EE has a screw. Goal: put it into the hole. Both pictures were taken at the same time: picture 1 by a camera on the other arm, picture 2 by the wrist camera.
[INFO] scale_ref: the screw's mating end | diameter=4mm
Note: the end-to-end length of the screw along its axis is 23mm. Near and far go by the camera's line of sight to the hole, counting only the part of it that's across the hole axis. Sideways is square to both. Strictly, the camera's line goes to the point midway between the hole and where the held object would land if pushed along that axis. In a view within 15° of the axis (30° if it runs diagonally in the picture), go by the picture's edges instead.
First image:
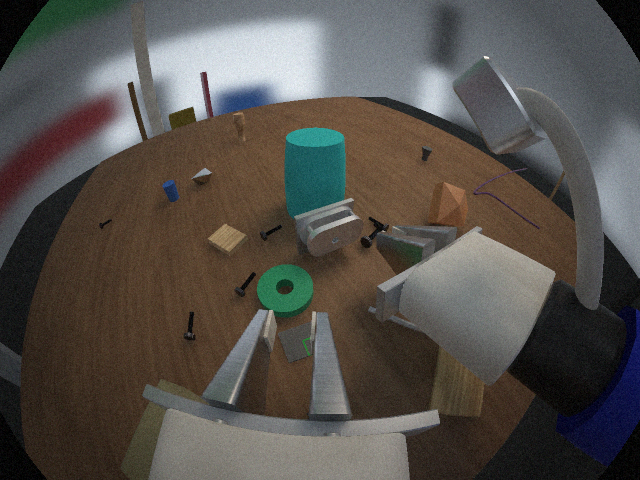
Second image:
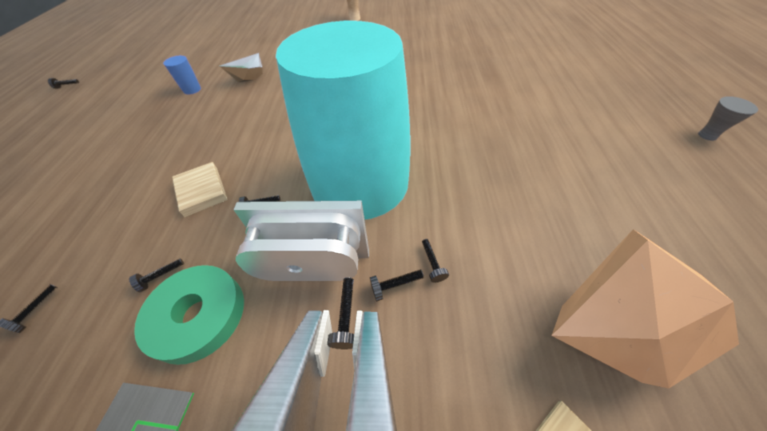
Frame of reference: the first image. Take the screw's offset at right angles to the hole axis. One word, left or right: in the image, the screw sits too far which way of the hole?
right
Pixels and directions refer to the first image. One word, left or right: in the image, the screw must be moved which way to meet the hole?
left
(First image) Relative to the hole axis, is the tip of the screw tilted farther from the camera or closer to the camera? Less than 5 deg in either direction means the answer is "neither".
neither
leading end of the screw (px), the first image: (375,223)
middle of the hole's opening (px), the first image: (335,240)
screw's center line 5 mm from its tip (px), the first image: (379,227)
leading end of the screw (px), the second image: (348,279)
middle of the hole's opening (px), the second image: (294,268)
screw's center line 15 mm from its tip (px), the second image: (344,321)
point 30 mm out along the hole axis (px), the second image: (278,340)
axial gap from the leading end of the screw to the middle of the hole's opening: 13.0 mm
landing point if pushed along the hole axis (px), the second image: (351,248)
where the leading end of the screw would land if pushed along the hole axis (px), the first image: (365,214)
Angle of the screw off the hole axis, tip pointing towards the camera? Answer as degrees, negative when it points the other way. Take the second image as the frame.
0
